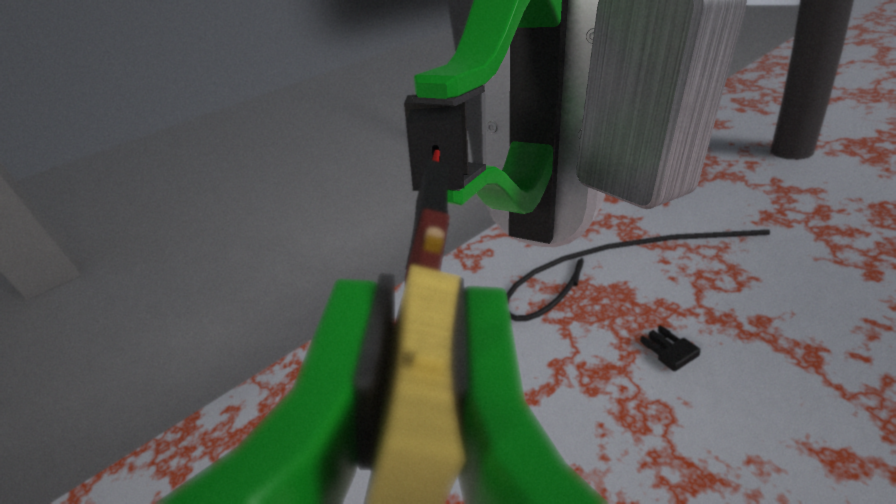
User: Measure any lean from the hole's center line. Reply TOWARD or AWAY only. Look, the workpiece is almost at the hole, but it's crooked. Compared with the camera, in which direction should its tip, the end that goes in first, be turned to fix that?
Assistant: AWAY
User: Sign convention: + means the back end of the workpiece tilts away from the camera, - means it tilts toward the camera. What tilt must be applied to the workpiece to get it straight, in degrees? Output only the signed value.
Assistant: -2
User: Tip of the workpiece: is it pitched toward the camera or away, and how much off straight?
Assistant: Toward, 2°
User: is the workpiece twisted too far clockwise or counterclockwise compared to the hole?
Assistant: clockwise
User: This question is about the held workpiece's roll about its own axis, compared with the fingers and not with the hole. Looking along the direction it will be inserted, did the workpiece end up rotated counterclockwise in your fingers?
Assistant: No
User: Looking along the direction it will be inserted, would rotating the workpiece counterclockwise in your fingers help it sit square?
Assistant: Yes
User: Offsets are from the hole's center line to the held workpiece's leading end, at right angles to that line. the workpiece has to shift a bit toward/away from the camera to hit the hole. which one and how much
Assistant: away, 3 mm
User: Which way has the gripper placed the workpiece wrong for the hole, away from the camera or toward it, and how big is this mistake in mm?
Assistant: Toward the camera, 3 mm.
